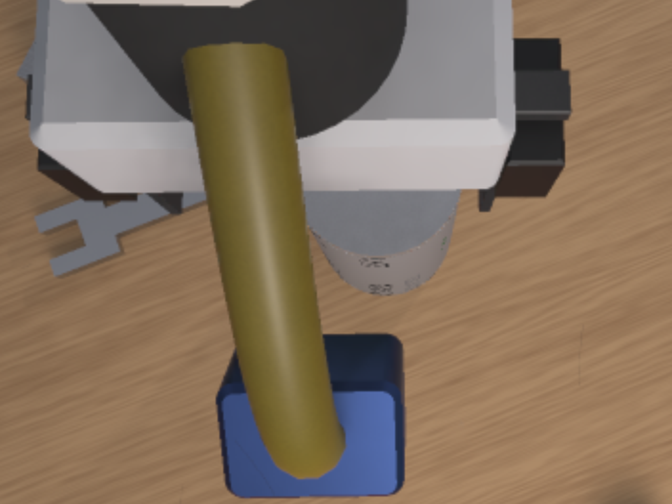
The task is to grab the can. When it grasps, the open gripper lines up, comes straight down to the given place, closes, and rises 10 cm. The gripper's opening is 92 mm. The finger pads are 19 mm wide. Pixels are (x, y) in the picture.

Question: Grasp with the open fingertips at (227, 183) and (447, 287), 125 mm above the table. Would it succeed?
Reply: No.
